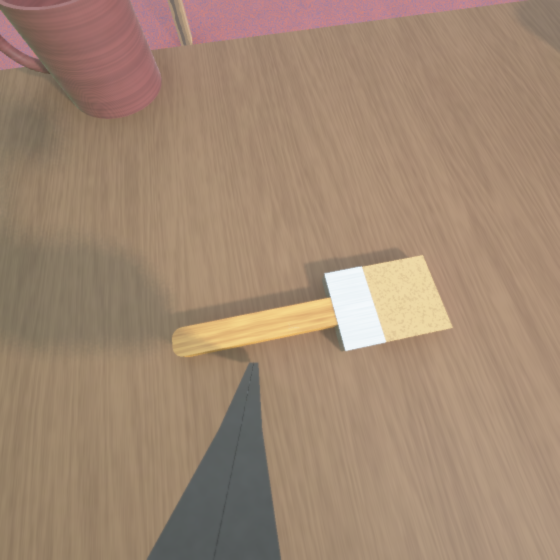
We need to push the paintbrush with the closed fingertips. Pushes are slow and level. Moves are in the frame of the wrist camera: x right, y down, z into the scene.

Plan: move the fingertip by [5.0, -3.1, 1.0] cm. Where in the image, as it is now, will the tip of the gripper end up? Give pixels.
[330, 314]

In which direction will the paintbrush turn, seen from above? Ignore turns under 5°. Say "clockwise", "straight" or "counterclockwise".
clockwise
